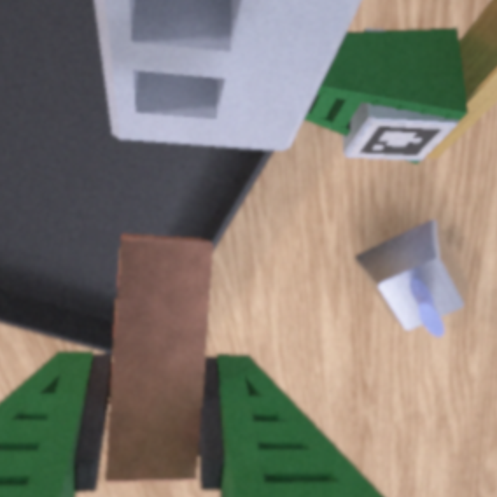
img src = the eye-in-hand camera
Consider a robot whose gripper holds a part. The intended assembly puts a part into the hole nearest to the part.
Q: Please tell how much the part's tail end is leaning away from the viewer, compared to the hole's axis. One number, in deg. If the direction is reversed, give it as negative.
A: 18

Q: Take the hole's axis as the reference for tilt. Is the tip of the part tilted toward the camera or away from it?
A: toward

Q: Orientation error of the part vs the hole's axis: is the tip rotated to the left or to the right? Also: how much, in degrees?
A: 1° right

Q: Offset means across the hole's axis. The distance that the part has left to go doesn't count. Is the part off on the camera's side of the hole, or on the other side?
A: the camera's side

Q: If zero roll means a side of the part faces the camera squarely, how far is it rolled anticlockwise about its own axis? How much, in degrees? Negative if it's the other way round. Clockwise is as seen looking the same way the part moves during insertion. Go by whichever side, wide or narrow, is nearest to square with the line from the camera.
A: -4

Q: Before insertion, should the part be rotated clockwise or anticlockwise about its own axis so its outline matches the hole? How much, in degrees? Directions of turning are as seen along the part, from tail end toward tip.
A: 4° anticlockwise
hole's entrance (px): (178, 96)
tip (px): (165, 238)
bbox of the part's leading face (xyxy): [121, 233, 213, 242]

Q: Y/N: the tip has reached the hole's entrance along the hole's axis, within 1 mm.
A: no
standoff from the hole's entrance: 20.6 mm
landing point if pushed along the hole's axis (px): (173, 79)
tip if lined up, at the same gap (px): (171, 247)
